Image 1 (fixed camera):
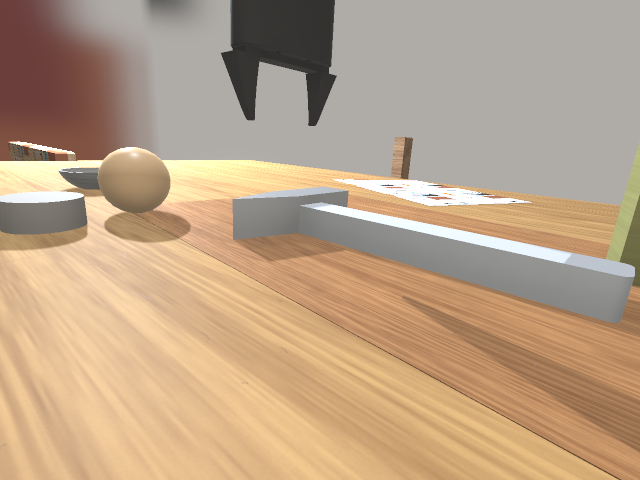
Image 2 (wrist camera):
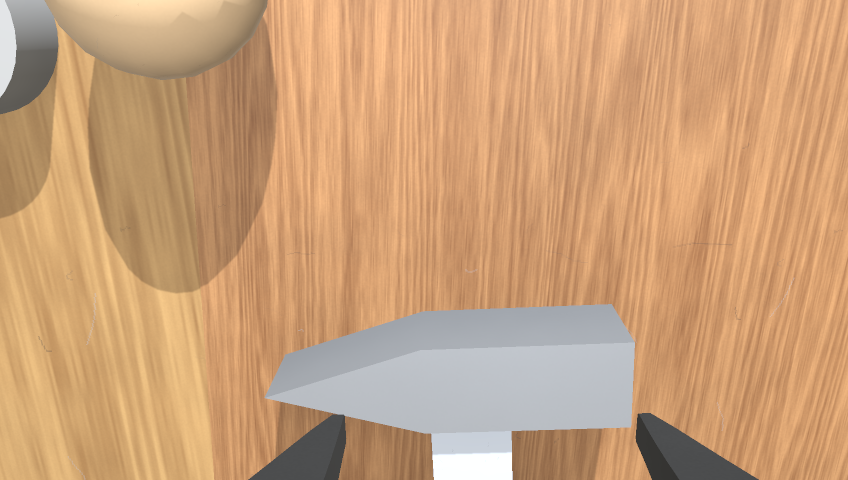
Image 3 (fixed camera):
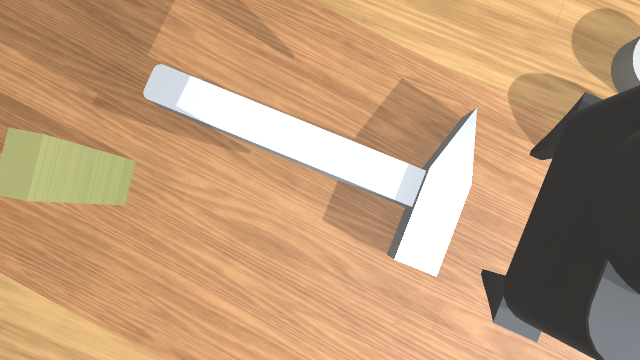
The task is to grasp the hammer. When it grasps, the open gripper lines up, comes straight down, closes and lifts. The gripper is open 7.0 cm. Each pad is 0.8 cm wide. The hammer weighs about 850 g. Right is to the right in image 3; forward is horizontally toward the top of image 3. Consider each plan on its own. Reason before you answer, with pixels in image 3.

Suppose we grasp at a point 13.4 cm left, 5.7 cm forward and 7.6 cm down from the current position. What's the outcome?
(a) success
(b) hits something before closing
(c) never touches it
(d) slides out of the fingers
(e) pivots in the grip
Open fingertips: [267, 180] and [305, 96]
Their height above the table: 1.5 cm
Way in: clear.
The fingers overlap it by 0.9 cm from their tips.
Width at the pads: 2.8 cm
Once gripped, the pads press on it head-on.
Weight: about 850 g
Center of mass: [418, 195], 10.8 cm horizontally from the middle of where it's gripped
That's more twist than the pads can resist.
Answer: e

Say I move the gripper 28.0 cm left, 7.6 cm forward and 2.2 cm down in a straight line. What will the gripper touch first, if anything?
Path of the gripper's tip: [512, 214] to [47, 93]
Height above the table: 9.0 cm to 6.8 cm
After 23.9 cm, a finger hits the tall block at [31, 180].
Answer: The tall block
